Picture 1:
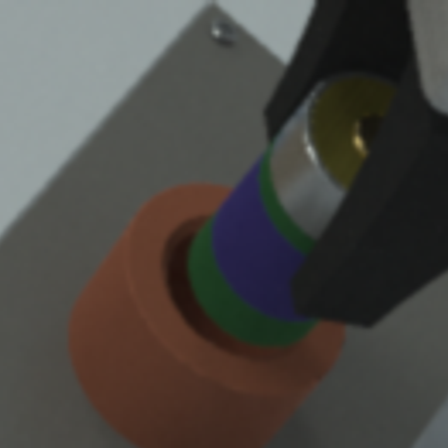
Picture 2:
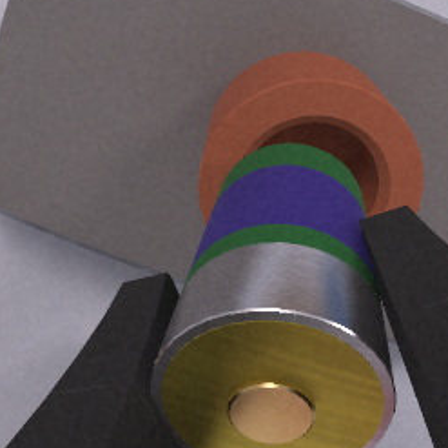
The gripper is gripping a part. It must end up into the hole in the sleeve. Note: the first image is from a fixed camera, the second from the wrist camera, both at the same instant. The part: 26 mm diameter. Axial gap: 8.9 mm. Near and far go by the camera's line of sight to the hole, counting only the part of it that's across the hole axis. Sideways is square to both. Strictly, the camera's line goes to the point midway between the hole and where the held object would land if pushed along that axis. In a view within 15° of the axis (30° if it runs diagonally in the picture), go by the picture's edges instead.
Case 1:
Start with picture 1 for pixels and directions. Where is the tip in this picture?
(255, 281)
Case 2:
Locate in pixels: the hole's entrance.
(238, 287)
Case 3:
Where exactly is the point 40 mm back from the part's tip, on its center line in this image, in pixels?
(351, 172)
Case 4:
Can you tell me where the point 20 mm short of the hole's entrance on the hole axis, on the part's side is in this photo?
(286, 225)
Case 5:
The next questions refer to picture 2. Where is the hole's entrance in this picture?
(313, 191)
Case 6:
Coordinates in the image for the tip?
(290, 211)
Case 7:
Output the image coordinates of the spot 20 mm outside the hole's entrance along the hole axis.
(325, 240)
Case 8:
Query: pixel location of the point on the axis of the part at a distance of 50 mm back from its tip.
(271, 408)
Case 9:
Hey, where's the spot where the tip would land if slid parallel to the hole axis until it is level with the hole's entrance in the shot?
(287, 191)
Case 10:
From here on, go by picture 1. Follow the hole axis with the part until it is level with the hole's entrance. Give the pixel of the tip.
(234, 308)
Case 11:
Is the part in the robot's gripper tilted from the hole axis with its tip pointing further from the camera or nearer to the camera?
further
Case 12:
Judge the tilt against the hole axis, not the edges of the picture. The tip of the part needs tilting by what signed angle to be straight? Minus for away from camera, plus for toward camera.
+6°
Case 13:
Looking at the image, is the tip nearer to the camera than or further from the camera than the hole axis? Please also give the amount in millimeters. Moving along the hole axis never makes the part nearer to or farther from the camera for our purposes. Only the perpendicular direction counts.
nearer, 5 mm
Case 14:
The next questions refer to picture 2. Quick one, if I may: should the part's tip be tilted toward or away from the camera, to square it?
Toward
